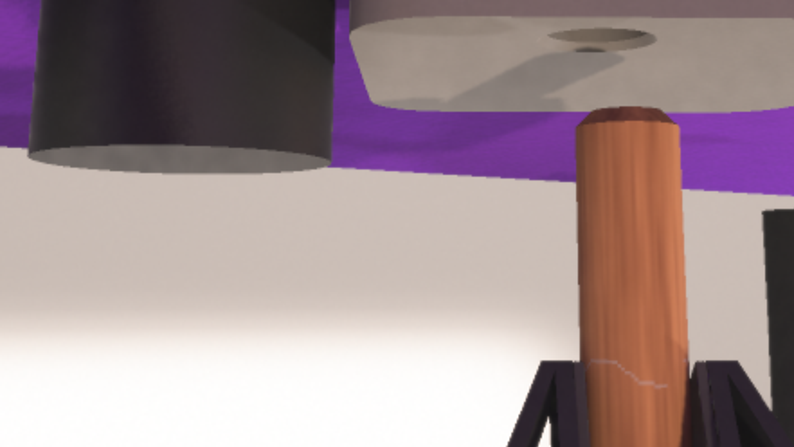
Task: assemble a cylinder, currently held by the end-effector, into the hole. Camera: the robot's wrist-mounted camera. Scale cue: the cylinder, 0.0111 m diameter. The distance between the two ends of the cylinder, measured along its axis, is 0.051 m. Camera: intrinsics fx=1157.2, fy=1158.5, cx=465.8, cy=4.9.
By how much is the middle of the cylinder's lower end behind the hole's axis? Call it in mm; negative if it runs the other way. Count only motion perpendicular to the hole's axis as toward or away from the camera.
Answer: -0.7
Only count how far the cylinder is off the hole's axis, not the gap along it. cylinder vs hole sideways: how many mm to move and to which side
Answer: 2.9 mm, left
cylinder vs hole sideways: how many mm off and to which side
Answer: 2.9 mm, right
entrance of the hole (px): (597, 40)
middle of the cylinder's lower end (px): (626, 111)
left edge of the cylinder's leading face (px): (591, 112)
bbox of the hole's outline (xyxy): [545, 30, 648, 50]
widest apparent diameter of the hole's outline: 103 px
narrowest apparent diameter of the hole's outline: 20 px
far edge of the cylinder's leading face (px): (626, 116)
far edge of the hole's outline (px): (597, 50)
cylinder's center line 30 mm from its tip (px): (635, 405)
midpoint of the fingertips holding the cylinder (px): (633, 383)
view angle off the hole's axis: 79°
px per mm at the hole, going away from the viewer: 1.8
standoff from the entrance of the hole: 8.0 mm
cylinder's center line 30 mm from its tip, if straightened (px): (635, 405)
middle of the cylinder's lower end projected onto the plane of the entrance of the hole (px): (623, 38)
